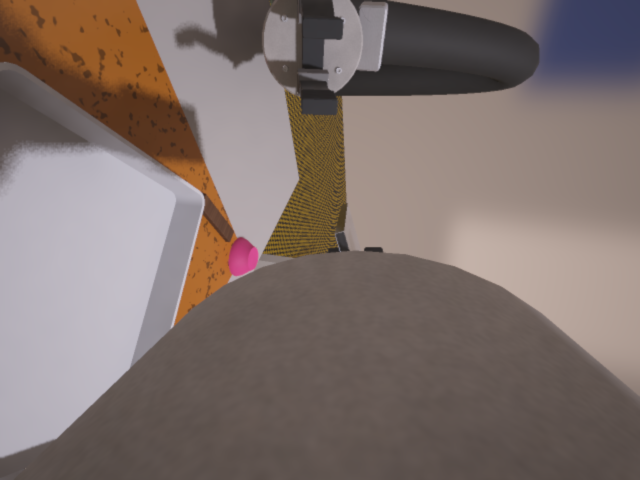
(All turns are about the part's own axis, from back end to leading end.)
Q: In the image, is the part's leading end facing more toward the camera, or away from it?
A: Away
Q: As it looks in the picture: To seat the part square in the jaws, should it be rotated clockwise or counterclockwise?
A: Clockwise
